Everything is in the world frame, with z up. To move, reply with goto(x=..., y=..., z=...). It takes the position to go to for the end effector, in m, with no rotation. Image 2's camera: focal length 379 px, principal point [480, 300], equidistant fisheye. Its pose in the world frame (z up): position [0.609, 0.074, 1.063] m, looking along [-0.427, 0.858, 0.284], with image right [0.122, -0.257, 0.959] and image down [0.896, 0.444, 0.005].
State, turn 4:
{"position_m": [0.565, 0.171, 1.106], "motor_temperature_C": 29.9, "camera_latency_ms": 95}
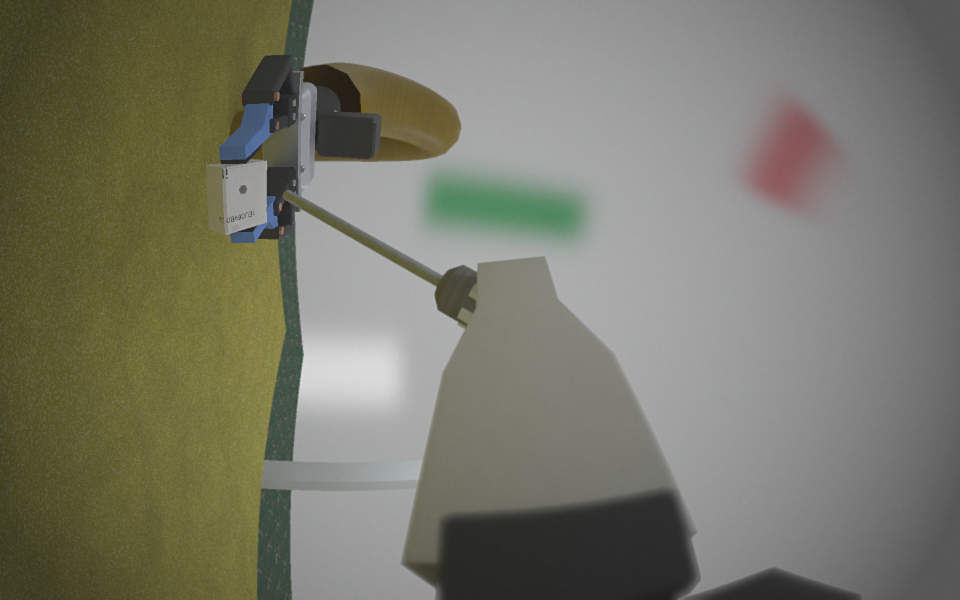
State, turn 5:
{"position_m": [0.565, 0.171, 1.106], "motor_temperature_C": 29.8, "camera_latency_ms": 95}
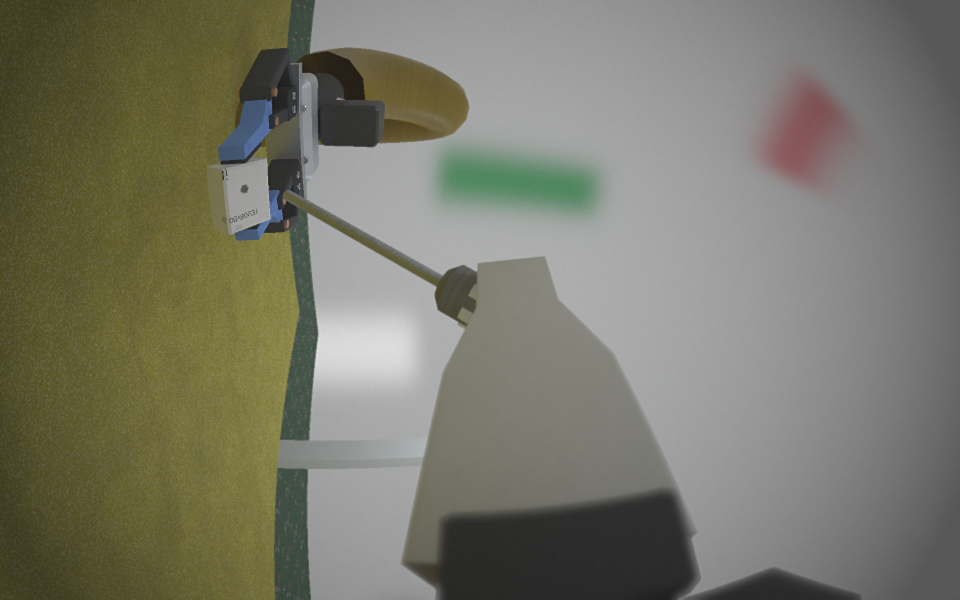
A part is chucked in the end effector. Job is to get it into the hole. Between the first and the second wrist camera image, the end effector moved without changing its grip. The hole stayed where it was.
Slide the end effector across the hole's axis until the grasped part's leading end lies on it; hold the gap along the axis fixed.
goto(x=0.566, y=0.172, z=1.106)
